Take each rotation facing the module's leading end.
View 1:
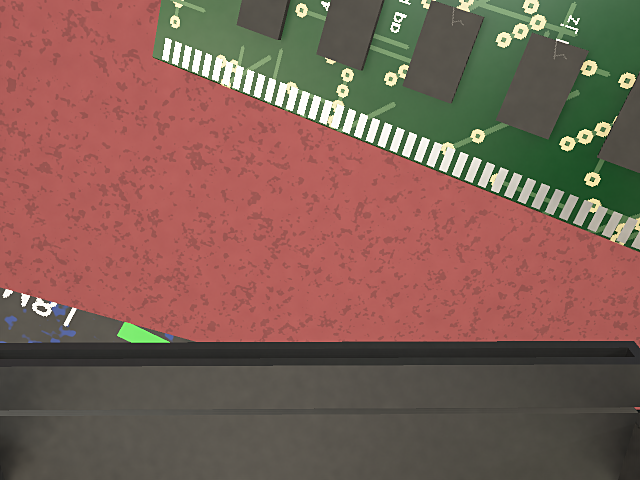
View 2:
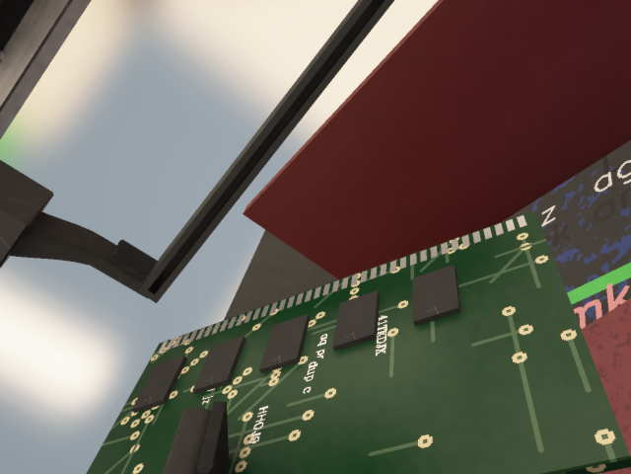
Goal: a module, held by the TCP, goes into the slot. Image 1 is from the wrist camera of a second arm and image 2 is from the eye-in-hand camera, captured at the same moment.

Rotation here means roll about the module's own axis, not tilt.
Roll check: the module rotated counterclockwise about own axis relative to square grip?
No

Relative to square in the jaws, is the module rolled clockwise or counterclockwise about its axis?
Clockwise

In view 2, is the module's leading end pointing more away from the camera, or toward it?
Away
